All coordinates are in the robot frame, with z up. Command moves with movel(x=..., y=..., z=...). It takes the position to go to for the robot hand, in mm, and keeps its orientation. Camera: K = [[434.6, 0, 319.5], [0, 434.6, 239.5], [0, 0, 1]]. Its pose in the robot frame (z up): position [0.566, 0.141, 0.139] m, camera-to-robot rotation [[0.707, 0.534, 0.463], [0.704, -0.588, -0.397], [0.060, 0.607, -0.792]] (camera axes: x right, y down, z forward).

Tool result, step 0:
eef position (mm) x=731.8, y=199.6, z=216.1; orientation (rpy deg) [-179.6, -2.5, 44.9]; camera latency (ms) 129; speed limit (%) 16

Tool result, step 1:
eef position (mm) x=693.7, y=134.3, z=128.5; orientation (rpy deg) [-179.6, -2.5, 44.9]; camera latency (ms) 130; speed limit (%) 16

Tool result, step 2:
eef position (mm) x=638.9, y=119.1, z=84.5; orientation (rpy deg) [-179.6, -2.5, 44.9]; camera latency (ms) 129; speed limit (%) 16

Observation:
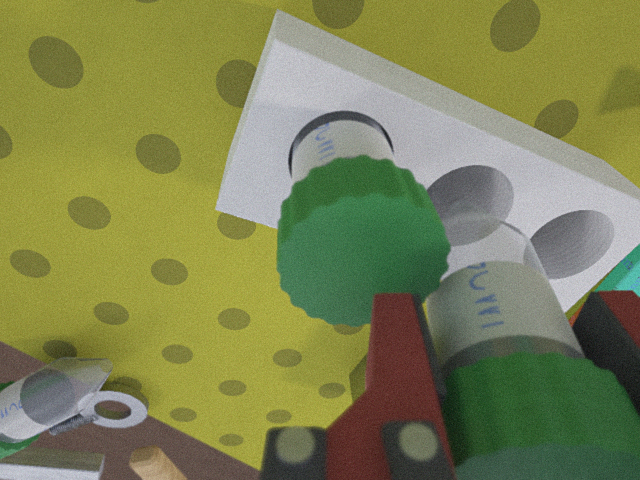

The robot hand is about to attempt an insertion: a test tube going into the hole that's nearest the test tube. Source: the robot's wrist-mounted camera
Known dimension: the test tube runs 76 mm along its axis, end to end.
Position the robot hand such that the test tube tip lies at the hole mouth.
movel(x=641.2, y=119.8, z=82.2)
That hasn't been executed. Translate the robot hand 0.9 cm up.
movel(x=638.9, y=119.1, z=93.5)
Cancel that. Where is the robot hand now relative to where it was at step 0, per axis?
x=-92.9, y=-80.5, z=-131.6
